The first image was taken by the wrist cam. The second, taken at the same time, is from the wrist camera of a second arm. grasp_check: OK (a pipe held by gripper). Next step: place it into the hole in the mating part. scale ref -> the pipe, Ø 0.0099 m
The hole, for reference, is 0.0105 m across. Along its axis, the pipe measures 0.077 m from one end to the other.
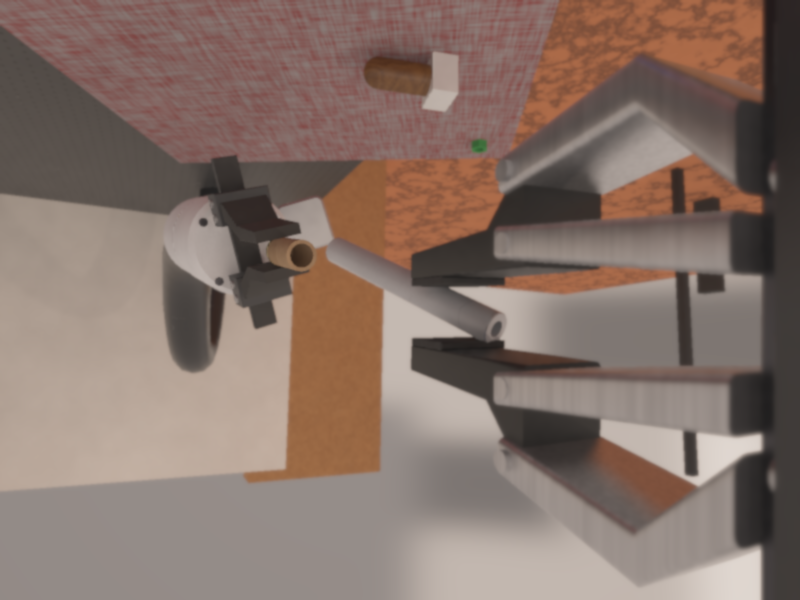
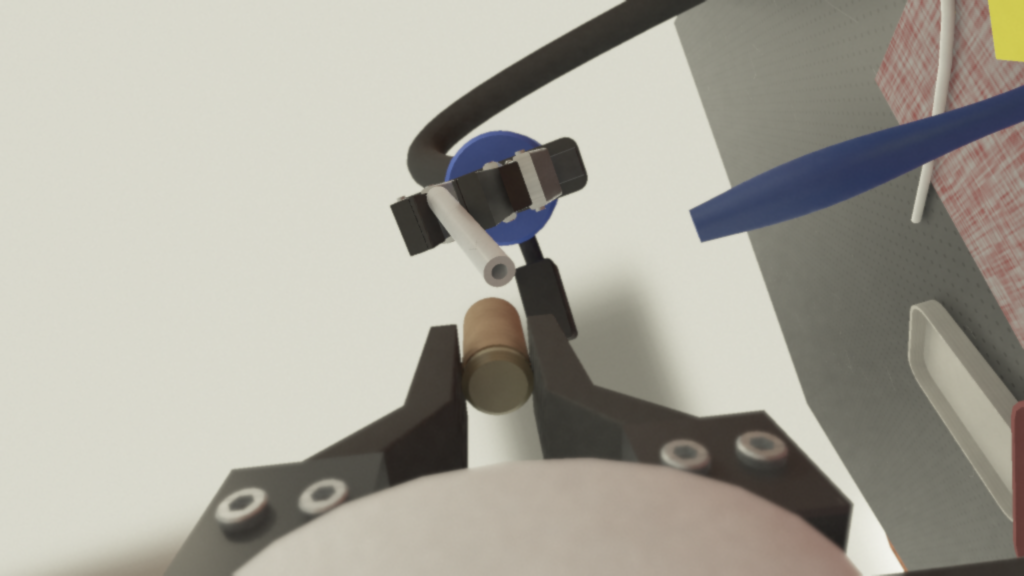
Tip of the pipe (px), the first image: (336, 250)
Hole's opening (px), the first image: (301, 255)
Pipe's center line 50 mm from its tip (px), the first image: (428, 295)
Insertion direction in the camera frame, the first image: [-0.53, -0.15, 0.84]
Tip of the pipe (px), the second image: (499, 271)
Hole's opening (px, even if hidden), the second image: (492, 324)
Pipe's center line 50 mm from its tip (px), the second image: (455, 218)
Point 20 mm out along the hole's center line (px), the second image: (489, 296)
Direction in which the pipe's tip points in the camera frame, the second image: [0.34, 0.41, -0.84]
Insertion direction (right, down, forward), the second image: [0.07, 0.32, -0.94]
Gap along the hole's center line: 30.7 mm
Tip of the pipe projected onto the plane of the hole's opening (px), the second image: (506, 309)
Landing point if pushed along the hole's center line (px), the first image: (307, 245)
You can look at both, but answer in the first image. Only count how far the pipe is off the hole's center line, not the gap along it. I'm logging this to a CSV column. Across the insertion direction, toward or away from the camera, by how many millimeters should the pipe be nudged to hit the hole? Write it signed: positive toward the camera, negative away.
1.6
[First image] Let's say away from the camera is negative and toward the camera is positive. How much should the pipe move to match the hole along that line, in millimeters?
+1.6 mm
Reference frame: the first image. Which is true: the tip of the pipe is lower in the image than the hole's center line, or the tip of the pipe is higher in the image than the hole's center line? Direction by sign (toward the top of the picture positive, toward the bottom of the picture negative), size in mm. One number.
4.6
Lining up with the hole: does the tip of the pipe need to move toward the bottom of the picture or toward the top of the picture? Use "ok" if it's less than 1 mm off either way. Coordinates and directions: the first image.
Down
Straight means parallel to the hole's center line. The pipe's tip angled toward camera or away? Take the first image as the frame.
toward
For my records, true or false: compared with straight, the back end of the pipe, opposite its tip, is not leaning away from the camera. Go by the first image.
False
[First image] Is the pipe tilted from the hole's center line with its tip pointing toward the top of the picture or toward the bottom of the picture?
Up
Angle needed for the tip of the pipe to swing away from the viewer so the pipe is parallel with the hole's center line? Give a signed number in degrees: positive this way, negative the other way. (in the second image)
-9.1
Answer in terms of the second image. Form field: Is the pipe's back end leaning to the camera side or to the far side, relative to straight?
The back end leans 9.1° to the camera side.
